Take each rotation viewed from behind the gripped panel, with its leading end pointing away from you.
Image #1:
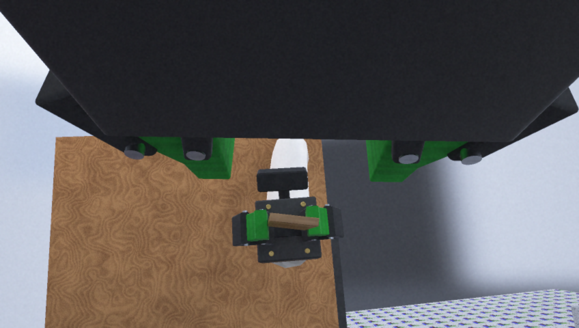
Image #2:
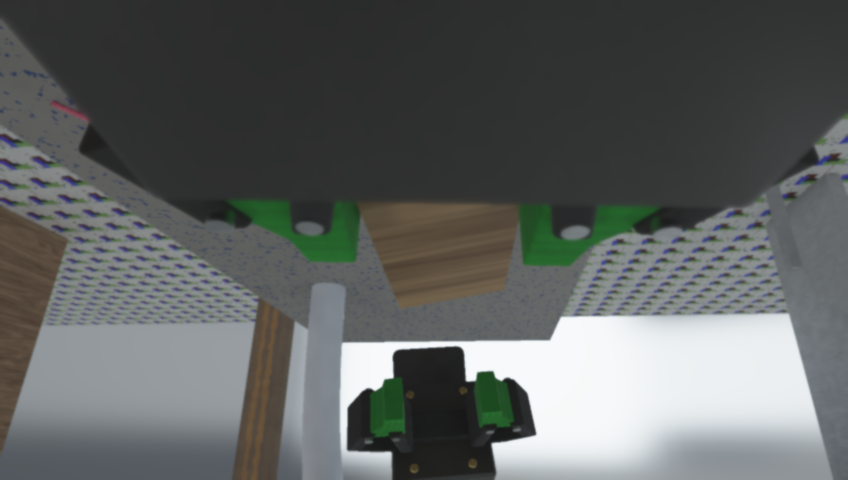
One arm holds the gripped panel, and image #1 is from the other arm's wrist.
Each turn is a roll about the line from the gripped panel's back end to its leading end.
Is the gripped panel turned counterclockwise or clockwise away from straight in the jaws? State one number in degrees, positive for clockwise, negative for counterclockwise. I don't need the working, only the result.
-10

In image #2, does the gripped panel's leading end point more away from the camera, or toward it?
Away
